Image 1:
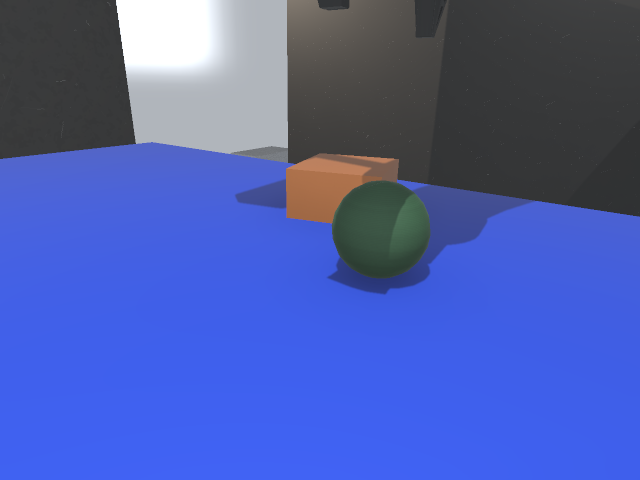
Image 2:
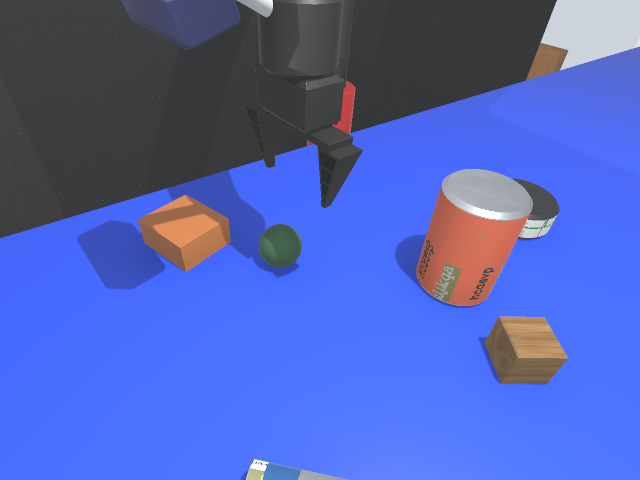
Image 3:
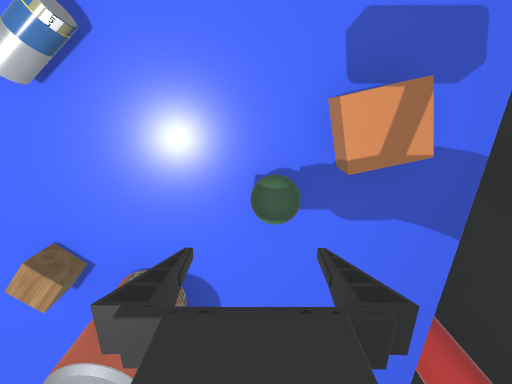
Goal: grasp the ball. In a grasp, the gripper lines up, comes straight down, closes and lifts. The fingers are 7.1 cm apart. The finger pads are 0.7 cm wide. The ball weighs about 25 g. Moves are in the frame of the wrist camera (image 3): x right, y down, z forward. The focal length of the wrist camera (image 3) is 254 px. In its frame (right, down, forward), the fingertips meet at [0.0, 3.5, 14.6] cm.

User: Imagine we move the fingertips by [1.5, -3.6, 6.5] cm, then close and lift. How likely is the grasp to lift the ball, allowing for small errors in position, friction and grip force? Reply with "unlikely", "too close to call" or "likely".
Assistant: too close to call

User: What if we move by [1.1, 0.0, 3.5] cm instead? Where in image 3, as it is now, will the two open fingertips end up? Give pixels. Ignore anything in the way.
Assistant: [220, 240] and [320, 241]
